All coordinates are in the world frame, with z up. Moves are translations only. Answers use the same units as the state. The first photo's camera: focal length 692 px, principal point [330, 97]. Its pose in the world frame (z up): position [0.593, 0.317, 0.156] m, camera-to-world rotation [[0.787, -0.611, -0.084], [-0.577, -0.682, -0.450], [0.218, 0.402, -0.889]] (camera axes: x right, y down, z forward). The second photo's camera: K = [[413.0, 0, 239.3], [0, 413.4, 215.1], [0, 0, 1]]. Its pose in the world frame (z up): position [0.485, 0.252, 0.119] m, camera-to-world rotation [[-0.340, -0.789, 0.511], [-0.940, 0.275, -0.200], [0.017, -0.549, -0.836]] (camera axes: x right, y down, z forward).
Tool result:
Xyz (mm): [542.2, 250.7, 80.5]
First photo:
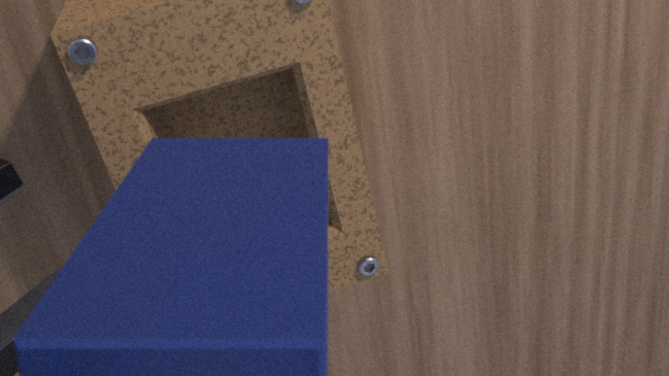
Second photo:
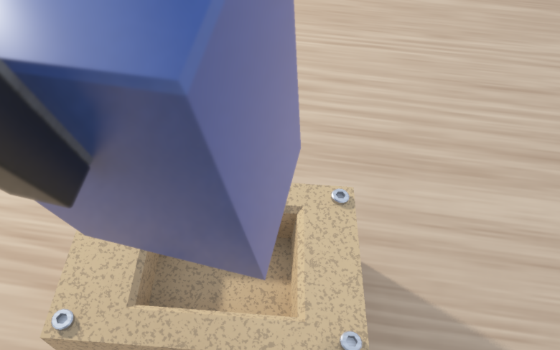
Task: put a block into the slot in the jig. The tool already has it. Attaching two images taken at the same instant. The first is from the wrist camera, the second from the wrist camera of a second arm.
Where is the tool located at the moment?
[542.2, 250.7, 80.5]

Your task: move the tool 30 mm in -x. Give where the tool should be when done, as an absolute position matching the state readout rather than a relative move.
[512.2, 250.7, 80.5]
